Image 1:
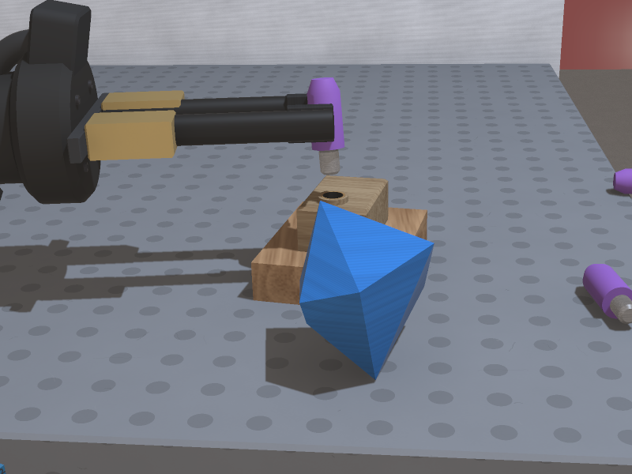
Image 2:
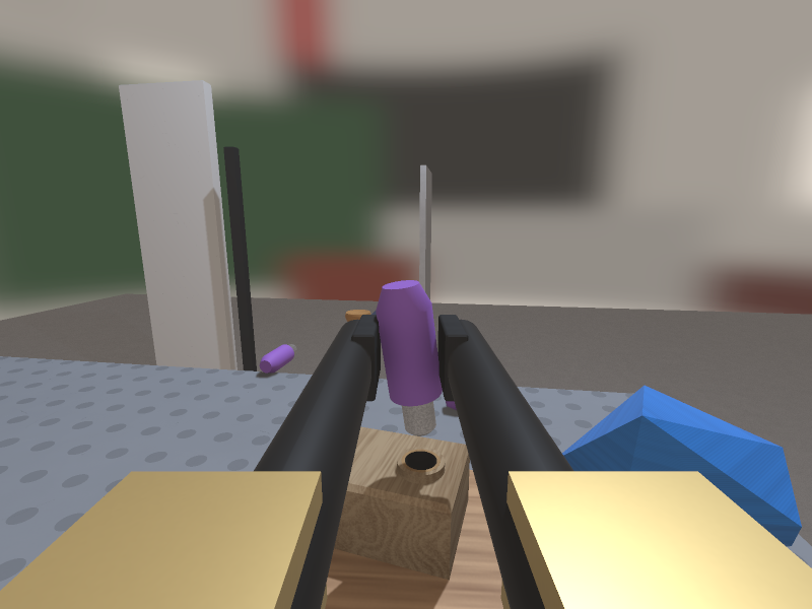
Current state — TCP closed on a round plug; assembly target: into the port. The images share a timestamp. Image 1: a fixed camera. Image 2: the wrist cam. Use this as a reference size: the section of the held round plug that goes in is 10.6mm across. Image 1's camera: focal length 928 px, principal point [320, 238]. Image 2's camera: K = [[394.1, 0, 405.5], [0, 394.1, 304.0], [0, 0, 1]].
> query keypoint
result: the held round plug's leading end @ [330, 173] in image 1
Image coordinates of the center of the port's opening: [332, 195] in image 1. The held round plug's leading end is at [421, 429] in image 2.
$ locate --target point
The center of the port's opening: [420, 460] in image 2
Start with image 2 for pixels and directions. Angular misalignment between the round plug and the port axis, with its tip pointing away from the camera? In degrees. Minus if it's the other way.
3.6
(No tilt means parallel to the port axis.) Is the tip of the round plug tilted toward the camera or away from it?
away
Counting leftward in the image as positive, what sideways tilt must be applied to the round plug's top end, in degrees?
-7.5°
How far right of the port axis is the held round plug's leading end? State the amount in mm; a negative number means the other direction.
0
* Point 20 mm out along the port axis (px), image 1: [332, 159]
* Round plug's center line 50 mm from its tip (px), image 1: [322, 79]
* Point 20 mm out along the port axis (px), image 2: [421, 406]
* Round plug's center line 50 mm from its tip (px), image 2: [400, 285]
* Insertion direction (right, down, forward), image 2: [0.00, 0.98, 0.20]
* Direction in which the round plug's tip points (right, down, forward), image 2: [0.13, 0.96, 0.26]
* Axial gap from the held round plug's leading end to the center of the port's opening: 12 mm
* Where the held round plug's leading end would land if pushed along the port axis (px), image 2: [420, 462]
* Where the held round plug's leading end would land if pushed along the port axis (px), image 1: [331, 195]
